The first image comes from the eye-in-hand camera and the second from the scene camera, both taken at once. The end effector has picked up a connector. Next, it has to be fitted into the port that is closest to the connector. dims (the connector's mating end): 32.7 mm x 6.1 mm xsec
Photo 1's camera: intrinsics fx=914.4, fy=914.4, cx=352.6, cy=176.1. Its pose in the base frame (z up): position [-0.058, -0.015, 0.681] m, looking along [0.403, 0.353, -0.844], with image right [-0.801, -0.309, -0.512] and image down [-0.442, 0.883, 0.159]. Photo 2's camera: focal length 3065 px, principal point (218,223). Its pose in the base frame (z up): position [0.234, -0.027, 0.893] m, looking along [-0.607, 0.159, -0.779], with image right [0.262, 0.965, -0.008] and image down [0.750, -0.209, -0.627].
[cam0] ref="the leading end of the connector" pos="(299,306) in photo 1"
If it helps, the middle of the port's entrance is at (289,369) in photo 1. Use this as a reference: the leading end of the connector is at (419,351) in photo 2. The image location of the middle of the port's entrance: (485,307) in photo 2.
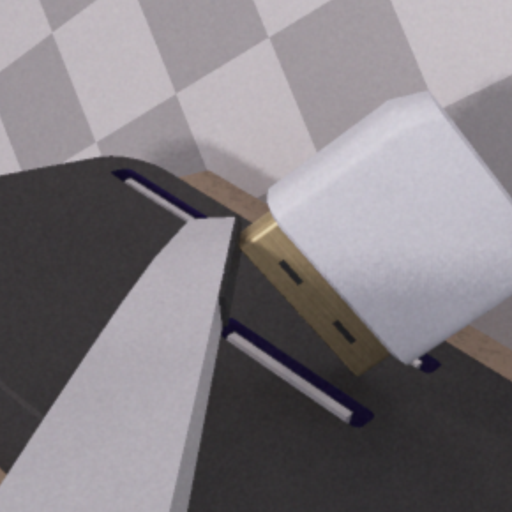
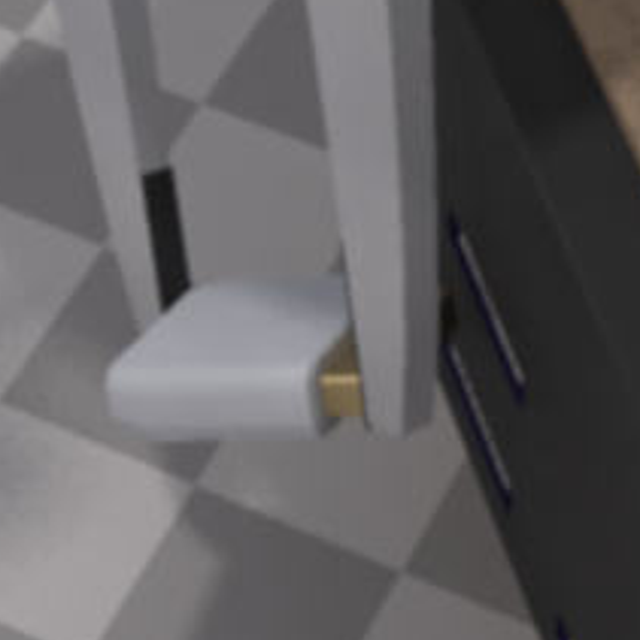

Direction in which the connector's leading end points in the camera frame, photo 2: [0.91, -0.04, -0.41]

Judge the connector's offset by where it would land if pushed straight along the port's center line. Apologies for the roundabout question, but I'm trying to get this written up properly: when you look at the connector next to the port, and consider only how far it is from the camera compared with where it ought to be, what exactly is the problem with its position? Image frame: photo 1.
It's too far from the camera

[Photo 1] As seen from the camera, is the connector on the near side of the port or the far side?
far
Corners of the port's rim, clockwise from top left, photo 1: (206,325), (229,315), (377,415), (357,430)
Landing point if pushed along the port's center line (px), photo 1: (282,355)

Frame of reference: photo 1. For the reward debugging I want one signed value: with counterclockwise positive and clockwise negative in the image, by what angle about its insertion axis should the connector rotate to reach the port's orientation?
-34°

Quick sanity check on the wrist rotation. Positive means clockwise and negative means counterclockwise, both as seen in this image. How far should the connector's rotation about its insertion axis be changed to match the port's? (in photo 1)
34°
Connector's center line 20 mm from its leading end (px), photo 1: (394,240)
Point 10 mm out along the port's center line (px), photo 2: (414,323)

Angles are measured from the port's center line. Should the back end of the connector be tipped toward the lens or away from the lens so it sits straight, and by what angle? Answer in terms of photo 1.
Toward the lens, 8°
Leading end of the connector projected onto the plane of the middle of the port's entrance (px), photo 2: (491,334)
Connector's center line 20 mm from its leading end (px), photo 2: (283,354)
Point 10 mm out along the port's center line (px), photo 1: (306,320)

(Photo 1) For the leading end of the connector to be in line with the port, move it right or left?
Right

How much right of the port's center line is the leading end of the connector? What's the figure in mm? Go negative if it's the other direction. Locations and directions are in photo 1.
-1.9
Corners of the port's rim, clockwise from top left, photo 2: (448,202), (525,388), (522,416), (446,231)

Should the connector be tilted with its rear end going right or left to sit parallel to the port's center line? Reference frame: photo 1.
Left

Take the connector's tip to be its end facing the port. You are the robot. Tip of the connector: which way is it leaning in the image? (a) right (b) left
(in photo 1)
b
